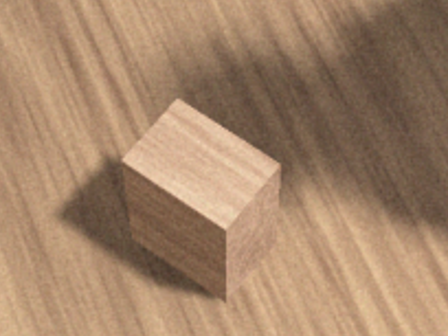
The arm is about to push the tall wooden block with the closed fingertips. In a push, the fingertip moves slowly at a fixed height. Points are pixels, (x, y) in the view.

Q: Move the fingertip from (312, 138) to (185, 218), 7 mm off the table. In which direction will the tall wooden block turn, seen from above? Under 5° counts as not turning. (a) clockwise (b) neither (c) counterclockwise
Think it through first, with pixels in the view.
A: In the view, it goes mostly left.
The center of mass is at (202, 203). Projected to the push's height, it's at (203, 231).
The push's line passes above the center of mass.
Pushing left, above the center of mass, turns it counterclockwise.
Answer: c
